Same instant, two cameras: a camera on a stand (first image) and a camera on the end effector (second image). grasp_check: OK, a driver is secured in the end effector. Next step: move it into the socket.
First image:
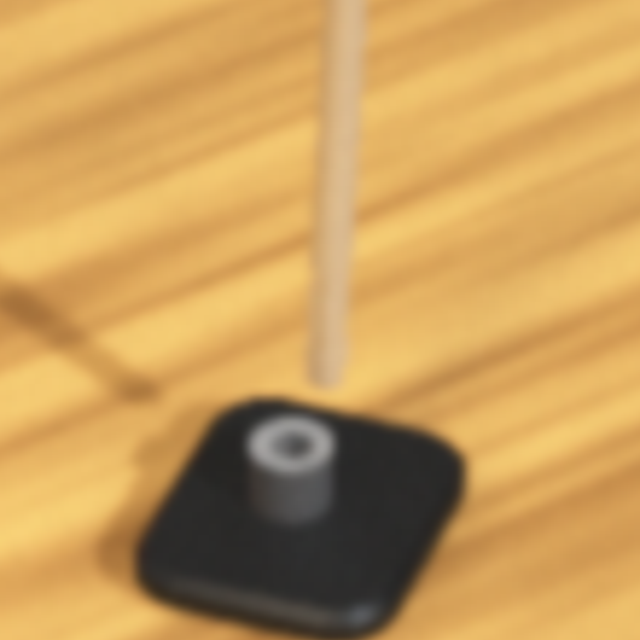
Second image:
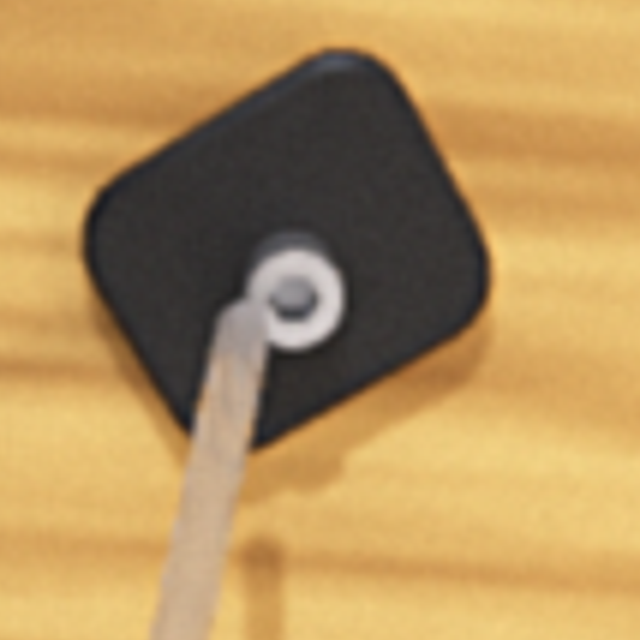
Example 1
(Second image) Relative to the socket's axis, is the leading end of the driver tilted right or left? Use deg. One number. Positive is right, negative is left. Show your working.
Leading end at (245,323)
30 mm back along its center line: (207,506)
If it were straight, that would be at (261,475)
The difference has a component of 57.6 px left
At about 18.05 px/mm, that's 57.6 / 18.05 = 3.2 mm
Its rear end leans asin(3.2 / 30) = 6° that way, so its leading end points right
Final answer: +6
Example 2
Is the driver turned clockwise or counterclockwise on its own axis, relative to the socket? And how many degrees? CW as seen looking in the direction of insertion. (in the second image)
Unclear from this view: somewhere between 24° clockwise and 5° counterclockwise. A closer look or another angle would help.
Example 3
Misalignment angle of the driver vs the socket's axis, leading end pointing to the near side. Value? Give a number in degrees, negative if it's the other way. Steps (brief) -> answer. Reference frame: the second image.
Leading end at (245,323)
30 mm back along its center line: (207,506)
If it were straight, that would be at (261,475)
The difference has a component of 24.2 px to the far side
At about 17.59 px/mm, that's 24.2 / 17.59 = 1.4 mm
Its rear end leans asin(1.4 / 30) = 3° that way, so its leading end points to the near side
Final answer: +3
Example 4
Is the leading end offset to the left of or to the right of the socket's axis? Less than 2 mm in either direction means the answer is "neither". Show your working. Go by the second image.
Leading end at (245,323), socket at (294,299)
Gap along the axis ≈ 4.2 mm
Pushed straight in, it lands at (243,305)
Its miss has a component of 51.6 px left
Scale that way ≈ 15.61 px/mm
Offset = 51.6 / 15.61 = 3.3 mm
Final answer: Left
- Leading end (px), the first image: (324,380)
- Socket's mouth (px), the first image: (291,444)
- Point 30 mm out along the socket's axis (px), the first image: (294,116)
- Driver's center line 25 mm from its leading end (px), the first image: (340,85)
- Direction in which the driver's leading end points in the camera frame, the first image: [-0.08, 0.91, 0.41]
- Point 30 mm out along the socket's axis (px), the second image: (317,445)
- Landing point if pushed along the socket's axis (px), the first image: (323,424)
